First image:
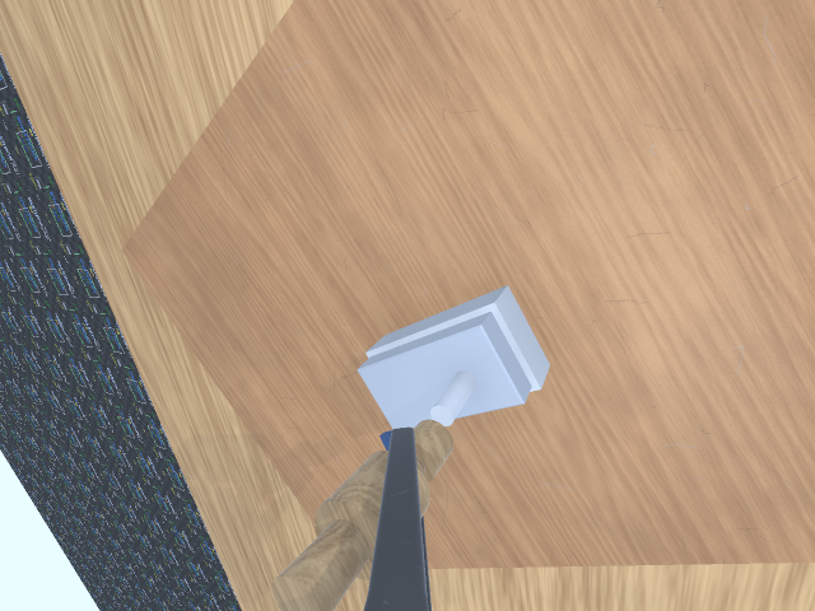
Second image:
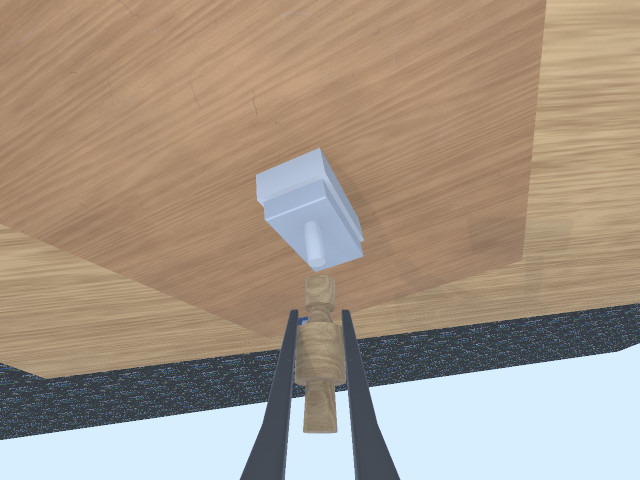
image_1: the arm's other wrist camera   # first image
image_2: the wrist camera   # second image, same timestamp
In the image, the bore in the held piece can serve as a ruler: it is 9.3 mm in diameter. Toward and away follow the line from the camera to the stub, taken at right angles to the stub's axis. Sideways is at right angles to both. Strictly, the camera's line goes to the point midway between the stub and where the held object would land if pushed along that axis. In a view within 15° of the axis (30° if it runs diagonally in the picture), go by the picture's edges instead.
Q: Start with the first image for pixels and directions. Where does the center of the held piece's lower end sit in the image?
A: (434, 438)
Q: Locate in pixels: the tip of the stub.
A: (441, 416)
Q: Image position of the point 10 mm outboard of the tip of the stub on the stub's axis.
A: (429, 434)
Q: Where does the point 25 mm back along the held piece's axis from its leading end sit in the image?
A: (394, 487)
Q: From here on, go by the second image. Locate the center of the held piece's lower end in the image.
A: (320, 281)
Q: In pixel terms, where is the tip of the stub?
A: (317, 262)
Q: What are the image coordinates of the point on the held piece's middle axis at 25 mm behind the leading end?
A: (320, 332)
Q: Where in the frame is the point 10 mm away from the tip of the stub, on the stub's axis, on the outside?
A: (319, 280)
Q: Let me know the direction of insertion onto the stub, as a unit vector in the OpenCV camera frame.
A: [-0.14, -0.82, 0.56]
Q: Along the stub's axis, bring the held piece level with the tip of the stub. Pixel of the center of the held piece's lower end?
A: (317, 260)
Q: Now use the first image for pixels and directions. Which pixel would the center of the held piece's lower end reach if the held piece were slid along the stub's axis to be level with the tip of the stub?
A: (447, 417)
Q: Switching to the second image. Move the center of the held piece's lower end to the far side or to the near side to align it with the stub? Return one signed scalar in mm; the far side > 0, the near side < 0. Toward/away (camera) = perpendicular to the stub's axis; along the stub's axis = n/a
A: 2.3
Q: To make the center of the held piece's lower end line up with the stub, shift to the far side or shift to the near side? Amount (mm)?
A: 2.3 mm to the far side
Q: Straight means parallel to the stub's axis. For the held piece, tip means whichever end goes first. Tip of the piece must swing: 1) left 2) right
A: 1
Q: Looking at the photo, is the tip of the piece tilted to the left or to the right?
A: To the right.
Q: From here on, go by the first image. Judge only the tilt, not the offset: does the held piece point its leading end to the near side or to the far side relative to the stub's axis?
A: far side
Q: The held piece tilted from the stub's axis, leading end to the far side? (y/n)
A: yes
